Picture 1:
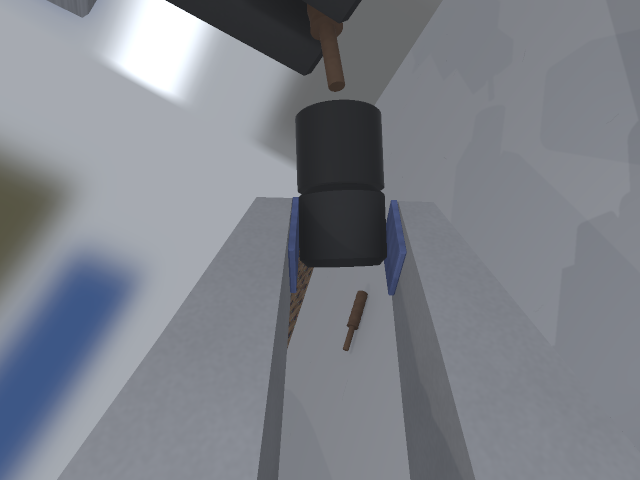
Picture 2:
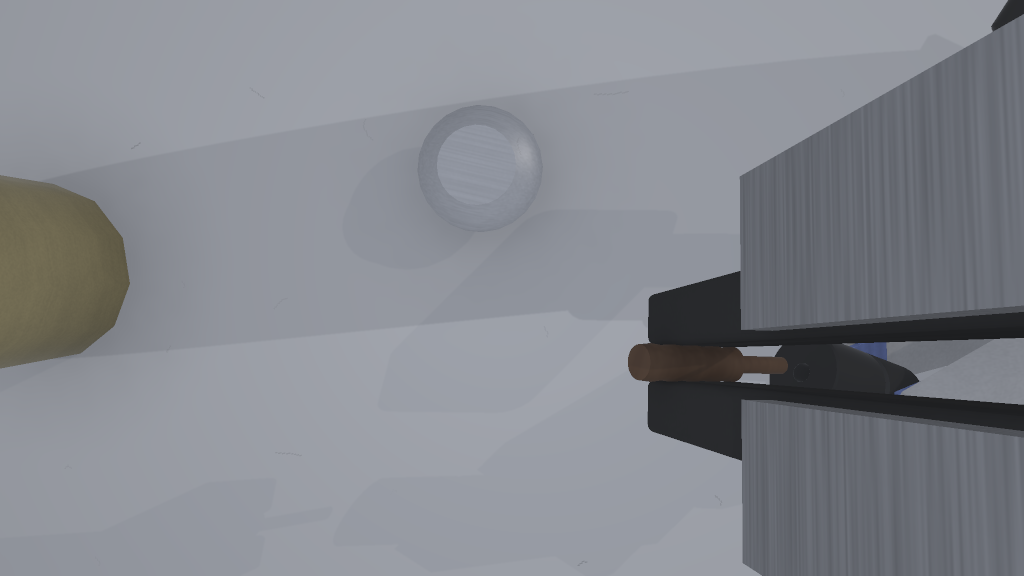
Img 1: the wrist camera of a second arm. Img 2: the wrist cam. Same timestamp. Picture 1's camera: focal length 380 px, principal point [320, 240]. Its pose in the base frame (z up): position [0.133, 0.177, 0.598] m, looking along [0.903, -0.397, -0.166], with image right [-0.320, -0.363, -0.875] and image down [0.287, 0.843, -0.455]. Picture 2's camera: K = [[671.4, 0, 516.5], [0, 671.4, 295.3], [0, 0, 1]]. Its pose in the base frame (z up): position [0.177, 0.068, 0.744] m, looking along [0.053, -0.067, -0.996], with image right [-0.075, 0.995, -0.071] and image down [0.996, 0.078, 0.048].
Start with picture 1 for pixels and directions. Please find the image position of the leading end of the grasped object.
[336, 86]

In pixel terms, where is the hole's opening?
[337, 116]

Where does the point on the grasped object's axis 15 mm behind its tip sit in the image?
[326, 27]

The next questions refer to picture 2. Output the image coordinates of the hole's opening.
[801, 372]

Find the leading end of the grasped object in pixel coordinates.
[781, 365]

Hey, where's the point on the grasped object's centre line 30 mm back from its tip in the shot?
[673, 362]

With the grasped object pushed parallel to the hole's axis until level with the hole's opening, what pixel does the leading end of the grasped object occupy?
[801, 372]

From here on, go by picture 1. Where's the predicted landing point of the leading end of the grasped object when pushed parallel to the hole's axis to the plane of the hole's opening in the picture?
[338, 116]

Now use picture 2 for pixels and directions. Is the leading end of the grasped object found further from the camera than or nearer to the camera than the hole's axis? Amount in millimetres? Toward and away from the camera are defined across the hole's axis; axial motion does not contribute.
0.0 mm

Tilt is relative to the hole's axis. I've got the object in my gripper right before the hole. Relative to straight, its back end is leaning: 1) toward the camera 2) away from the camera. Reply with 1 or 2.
1

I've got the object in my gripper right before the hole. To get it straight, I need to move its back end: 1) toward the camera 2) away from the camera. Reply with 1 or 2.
2

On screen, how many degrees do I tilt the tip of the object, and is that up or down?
12°, down
